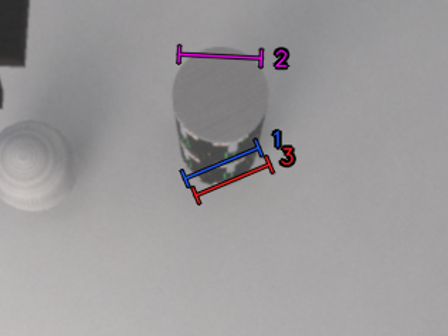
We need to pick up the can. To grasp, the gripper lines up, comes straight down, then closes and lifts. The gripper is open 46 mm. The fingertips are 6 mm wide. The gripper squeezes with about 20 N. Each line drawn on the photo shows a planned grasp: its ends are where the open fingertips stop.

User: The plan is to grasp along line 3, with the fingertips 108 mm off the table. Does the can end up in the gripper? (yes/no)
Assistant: no
